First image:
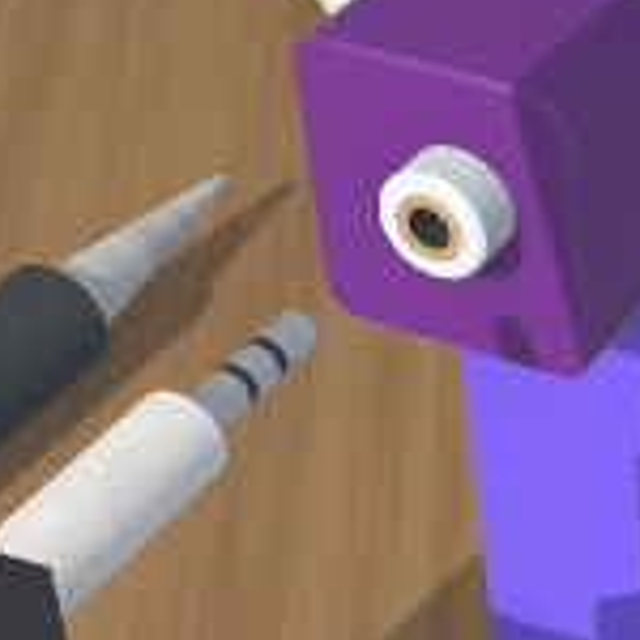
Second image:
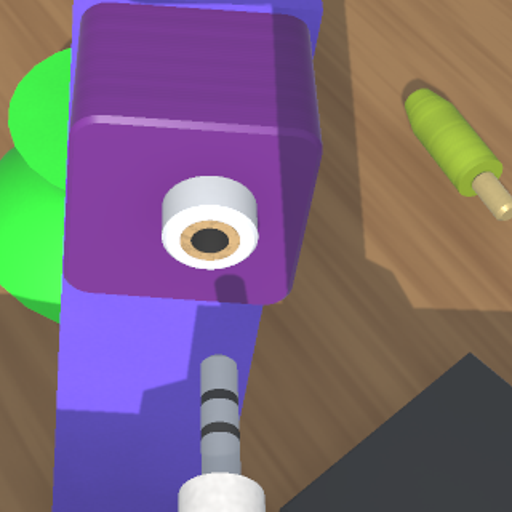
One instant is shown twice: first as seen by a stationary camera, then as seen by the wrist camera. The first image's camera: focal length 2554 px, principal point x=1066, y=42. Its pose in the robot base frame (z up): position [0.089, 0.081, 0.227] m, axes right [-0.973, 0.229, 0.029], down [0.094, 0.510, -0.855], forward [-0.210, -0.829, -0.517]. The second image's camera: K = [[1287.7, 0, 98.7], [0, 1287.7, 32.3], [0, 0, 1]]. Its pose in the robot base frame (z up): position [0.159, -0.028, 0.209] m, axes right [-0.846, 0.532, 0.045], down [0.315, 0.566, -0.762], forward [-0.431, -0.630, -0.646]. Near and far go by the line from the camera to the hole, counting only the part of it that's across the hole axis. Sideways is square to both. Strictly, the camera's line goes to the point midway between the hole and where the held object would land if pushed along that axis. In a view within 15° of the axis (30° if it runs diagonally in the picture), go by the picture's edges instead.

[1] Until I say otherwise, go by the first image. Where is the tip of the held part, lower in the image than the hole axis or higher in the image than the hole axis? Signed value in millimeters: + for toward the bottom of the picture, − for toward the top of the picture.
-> -1.1
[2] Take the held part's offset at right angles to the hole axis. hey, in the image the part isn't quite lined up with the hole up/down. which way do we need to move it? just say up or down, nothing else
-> down
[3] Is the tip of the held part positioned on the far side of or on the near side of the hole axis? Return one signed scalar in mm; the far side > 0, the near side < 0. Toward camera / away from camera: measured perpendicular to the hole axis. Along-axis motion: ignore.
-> -1.9
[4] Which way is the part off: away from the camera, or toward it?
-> toward
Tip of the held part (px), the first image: x=303, y=324
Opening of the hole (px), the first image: x=429, y=228
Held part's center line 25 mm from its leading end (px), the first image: x=78, y=529
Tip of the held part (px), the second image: x=218, y=362
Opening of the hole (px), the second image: x=209, y=240
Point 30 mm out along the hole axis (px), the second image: x=214, y=498
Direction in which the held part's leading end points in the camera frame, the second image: [0.05, -0.64, 0.76]
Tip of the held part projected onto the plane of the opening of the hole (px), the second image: x=215, y=227
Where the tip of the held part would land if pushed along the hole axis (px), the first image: x=430, y=208
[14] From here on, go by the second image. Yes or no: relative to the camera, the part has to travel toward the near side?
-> No
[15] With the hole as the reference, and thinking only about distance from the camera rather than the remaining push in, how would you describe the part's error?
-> Closer to the camera than the target
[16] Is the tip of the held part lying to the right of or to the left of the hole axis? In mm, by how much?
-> Right, 0.6 mm
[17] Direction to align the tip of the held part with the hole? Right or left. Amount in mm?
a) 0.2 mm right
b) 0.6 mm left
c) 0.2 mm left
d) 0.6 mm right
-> b
